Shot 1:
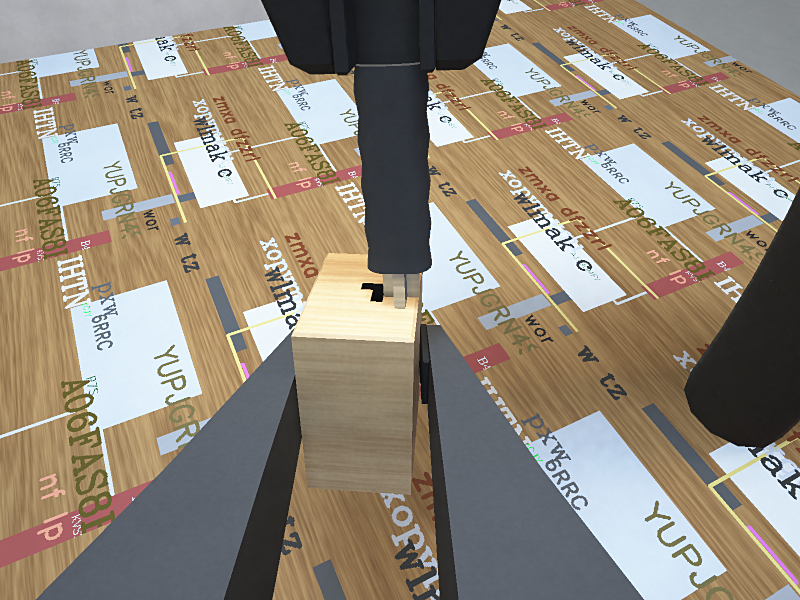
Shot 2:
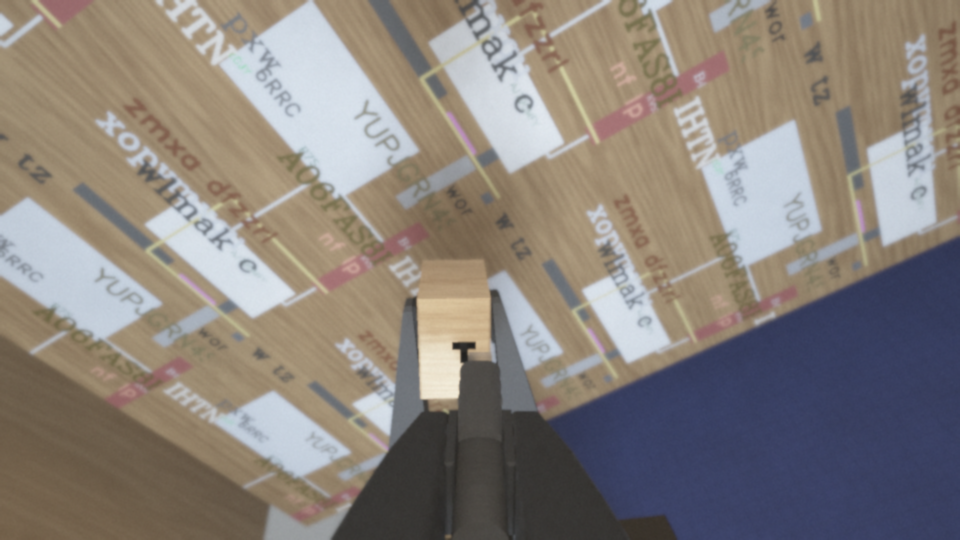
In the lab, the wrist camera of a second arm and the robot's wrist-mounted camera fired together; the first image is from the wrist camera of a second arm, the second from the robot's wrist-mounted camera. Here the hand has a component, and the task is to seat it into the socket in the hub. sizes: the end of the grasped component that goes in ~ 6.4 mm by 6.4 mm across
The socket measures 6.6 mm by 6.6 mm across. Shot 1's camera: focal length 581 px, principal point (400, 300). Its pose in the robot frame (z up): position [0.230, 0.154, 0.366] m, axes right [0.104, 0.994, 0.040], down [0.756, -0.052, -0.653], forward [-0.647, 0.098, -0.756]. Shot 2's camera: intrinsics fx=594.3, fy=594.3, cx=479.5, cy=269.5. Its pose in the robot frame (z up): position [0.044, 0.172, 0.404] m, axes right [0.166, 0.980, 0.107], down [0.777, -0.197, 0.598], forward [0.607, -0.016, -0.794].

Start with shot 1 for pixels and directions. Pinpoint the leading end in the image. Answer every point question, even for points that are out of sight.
(401, 299)

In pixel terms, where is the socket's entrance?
(378, 292)

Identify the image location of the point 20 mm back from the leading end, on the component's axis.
(396, 190)

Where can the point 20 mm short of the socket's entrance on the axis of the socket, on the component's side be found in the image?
(376, 185)

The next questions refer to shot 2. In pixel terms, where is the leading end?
(479, 361)

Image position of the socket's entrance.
(464, 352)

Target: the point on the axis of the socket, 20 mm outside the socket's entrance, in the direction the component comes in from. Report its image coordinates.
(465, 389)

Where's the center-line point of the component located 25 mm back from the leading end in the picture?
(479, 410)

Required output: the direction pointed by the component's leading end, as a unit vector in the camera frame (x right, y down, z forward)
[0.00, -0.31, 0.95]

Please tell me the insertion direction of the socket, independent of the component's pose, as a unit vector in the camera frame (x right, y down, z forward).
[-0.05, -0.31, 0.95]

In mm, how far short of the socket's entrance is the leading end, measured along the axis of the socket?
0.3 mm

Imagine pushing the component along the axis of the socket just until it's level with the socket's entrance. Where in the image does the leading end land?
(479, 361)

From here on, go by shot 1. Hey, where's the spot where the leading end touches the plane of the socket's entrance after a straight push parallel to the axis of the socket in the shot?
(401, 301)

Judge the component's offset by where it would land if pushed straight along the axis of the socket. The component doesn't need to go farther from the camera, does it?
Yes, it does.

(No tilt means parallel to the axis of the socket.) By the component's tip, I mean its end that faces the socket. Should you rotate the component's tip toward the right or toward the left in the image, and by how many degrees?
Toward the left, 3°

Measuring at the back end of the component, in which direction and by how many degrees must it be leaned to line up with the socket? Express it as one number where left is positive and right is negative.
-3°

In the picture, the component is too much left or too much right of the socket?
Too much right

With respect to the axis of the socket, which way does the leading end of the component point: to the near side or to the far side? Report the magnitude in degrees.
0°

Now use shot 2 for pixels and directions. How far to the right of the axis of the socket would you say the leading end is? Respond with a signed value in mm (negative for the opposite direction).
4.2
